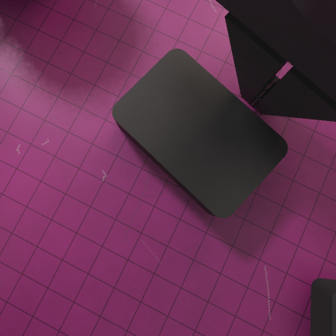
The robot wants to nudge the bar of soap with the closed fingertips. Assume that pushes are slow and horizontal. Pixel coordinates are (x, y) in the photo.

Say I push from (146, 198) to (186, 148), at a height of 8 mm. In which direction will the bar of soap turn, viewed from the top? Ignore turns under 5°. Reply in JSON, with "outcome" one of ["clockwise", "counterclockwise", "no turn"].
{"outcome": "no turn"}
